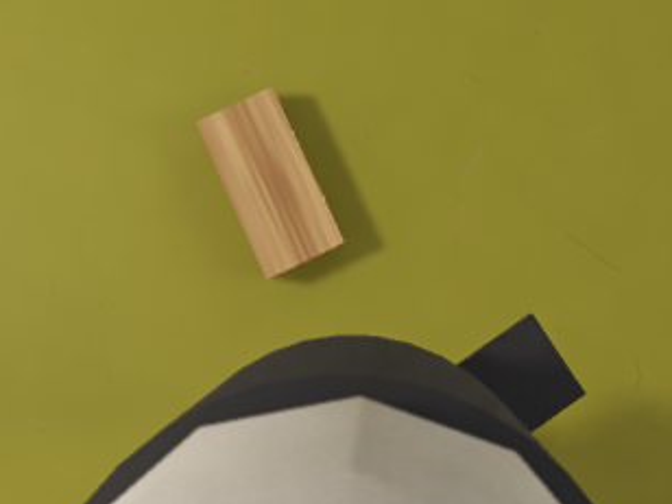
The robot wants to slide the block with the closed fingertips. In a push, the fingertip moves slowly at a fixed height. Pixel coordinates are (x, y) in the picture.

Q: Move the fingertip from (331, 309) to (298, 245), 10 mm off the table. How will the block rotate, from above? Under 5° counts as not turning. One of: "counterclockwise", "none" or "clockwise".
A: none
